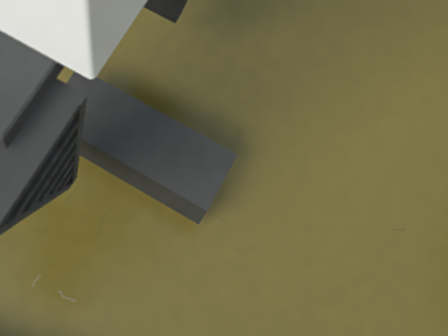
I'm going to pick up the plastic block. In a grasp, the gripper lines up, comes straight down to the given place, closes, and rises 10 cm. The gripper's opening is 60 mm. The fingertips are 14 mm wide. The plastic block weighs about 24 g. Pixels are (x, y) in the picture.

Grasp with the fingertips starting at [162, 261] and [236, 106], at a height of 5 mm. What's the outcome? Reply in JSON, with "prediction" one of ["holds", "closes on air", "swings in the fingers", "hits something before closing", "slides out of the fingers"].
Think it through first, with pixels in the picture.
Way in: clear.
The fingers overlap it by 16 mm from their tips.
Width at the pads: 20 mm
Once gripped, the pads press on it head-on.
Weight: about 24 g
Center of mass: [138, 145], 26 mm horizontally from the middle of where it's gripped
The pads can hold that.
Answer: {"prediction": "holds"}
